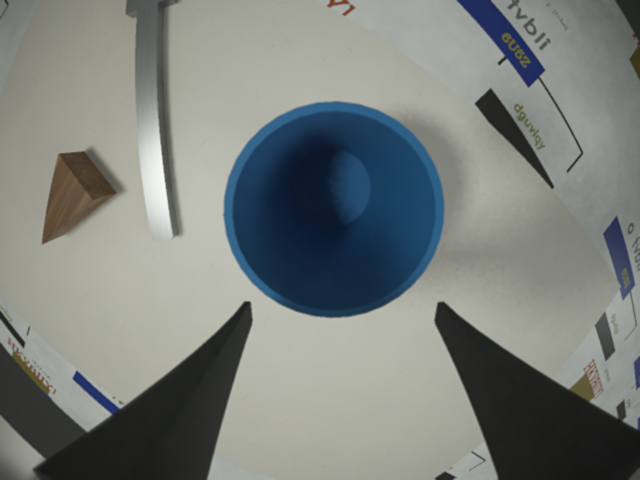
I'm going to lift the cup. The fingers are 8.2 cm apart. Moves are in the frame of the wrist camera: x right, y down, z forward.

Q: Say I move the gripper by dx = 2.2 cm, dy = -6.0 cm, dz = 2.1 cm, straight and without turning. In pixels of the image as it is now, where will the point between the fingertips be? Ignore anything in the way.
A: (385, 183)

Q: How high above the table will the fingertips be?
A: 3.7 cm

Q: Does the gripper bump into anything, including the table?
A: Yes
